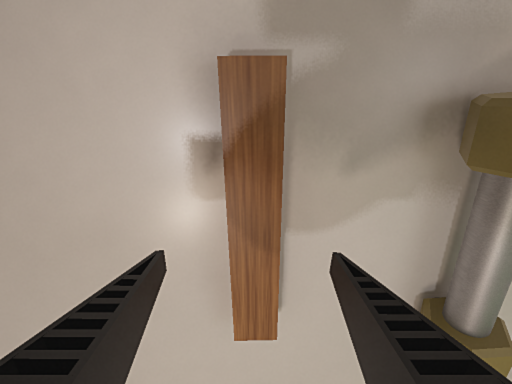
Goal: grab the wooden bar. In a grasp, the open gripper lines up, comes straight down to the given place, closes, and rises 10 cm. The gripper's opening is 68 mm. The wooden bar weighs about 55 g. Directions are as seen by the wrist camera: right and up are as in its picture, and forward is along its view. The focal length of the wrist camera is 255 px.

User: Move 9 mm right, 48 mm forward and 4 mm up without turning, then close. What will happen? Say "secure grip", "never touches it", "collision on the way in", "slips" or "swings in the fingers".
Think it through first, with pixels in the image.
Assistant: Open fingertips: (208, 232) and (322, 234)
Their height above the table: 4 mm
Way in: clear.
The fingers overlap it by 16 mm from their tips.
Width at the pads: 28 mm
Once gripped, the pads press on it head-on.
Weight: about 55 g
Center of mass: (254, 222), 11 mm horizontally from the middle of where it's gripped
The pads can hold that.
Answer: secure grip

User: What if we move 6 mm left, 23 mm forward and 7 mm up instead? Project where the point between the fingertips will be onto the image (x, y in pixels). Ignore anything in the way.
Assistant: (237, 234)
